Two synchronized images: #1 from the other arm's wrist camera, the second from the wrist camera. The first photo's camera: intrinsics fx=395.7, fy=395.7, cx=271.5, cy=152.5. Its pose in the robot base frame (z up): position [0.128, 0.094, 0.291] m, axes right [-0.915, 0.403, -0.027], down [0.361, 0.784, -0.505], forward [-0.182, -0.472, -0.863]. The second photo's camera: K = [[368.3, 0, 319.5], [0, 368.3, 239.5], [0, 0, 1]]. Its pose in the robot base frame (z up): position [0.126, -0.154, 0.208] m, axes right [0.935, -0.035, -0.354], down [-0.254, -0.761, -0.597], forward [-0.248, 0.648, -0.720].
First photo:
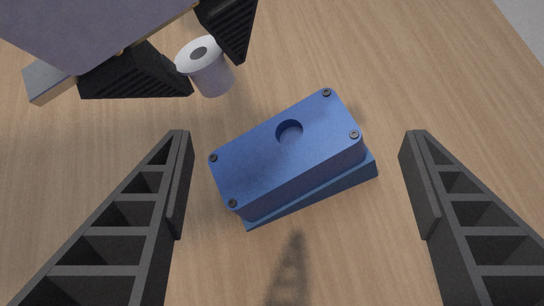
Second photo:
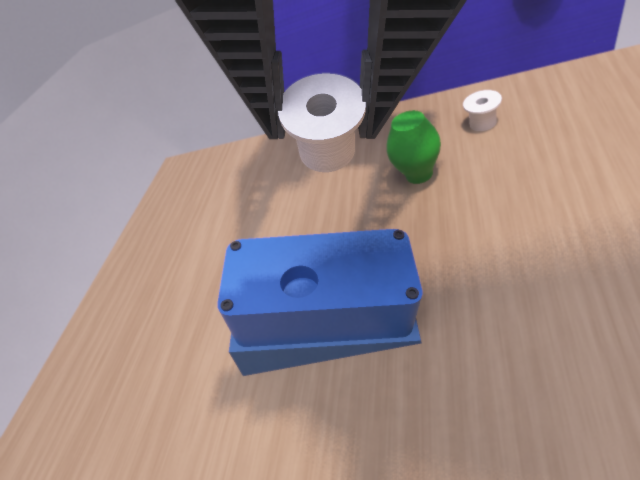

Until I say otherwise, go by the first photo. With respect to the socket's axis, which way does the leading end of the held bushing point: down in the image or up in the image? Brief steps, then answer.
Leading end at (217, 84)
20 mm back along its center line: (199, 54)
If it were straight, that would be at (200, 61)
The difference has a component of 8.5 px up in the image
At about 1.71 px/mm, that's 8.5 / 1.71 = 5.0 mm
Its back end leans asin(5.0 / 20) = 14° that way, so its leading end points down in the image
Final answer: Down
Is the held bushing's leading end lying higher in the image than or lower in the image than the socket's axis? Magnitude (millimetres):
8.2 mm lower
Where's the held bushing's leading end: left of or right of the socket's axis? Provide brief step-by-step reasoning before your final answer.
Leading end at (217, 84), socket at (289, 132)
Gap along the axis ≈ 81.8 mm
Pushed straight in, it lands at (265, 145)
Its miss has a component of 23.4 px left
Scale that way ≈ 1.38 px/mm
Offset = 23.4 / 1.38 = 17.0 mm
Final answer: Left
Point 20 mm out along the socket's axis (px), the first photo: (281, 119)
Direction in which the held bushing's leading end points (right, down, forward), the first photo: [0.35, 0.58, 0.73]
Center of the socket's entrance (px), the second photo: (299, 281)
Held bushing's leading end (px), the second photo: (327, 149)
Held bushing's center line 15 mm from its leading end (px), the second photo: (323, 119)
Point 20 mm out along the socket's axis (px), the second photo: (294, 258)
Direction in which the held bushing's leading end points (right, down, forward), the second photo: [0.10, 0.43, 0.90]
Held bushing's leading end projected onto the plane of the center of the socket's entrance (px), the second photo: (334, 278)
